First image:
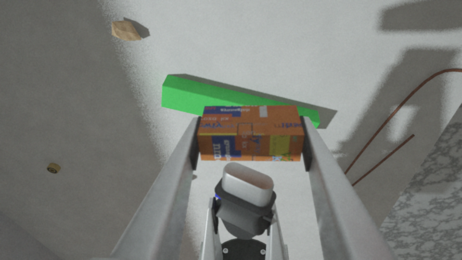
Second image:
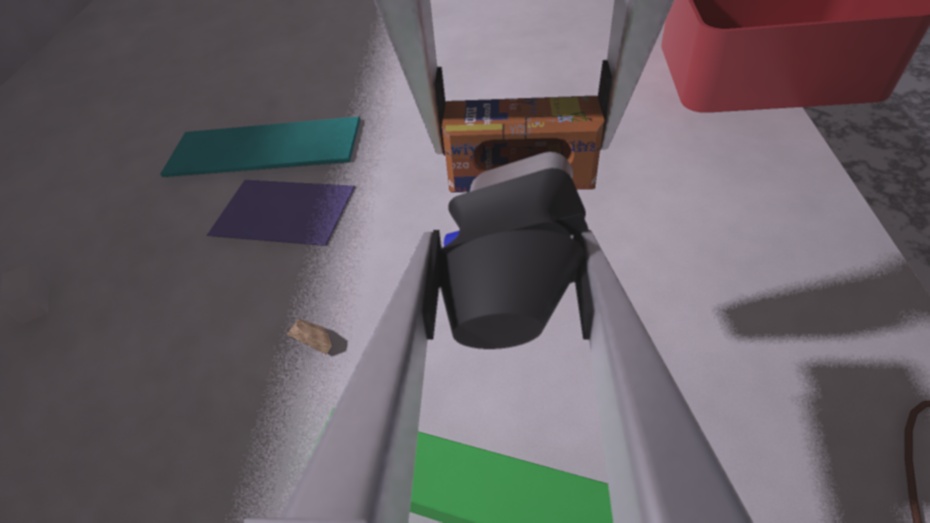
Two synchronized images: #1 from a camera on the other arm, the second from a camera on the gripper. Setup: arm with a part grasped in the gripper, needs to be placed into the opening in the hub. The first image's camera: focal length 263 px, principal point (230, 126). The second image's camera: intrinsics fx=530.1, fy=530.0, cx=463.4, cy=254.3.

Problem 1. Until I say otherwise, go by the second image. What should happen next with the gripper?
Tilt the part's tail end 7° to the right, pivoting on its tip. Twist it 23° clockwise, as seen from its tail end. Shift the part 1 mm to the right and 3 mm away from the viewer. Then push it straight in.

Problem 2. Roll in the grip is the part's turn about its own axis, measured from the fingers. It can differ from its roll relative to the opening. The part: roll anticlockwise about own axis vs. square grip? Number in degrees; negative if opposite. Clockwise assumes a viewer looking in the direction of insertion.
23

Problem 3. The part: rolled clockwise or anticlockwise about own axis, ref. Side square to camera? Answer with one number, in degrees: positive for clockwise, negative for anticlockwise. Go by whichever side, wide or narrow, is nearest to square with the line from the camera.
-30
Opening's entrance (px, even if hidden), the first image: (250, 150)
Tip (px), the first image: (248, 175)
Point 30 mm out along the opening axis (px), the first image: (250, 187)
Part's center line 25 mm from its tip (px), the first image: (243, 202)
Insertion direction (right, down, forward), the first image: [-0.05, -0.80, -0.59]
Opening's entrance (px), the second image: (522, 156)
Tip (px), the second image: (520, 177)
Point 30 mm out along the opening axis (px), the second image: (525, 216)
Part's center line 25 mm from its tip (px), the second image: (511, 235)
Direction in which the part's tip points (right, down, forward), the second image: [0.17, -0.70, 0.70]
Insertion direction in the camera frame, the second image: [0.05, -0.68, 0.73]
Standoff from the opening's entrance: 16 mm
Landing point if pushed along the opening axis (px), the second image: (519, 148)
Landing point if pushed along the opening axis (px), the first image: (248, 154)

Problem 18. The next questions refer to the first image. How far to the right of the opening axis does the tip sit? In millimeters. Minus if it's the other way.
-1
